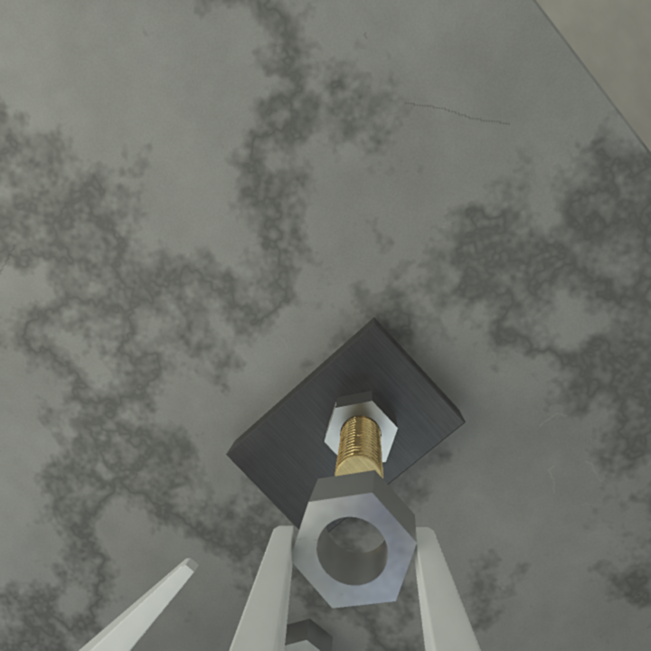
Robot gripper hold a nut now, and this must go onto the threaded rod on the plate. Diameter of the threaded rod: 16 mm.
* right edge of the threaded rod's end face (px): (381, 479)
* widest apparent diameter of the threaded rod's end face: 45 px
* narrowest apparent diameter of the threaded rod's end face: 41 px
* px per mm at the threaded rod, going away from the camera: 2.9
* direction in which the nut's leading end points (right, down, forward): [0.15, -0.09, 0.99]
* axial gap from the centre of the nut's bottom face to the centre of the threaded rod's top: 34.6 mm
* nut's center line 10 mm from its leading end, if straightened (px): (355, 546)
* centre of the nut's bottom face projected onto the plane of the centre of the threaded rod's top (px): (359, 461)

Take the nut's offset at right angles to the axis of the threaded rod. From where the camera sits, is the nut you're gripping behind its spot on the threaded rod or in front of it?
In front

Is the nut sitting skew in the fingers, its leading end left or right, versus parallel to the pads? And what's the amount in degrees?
right, 6°
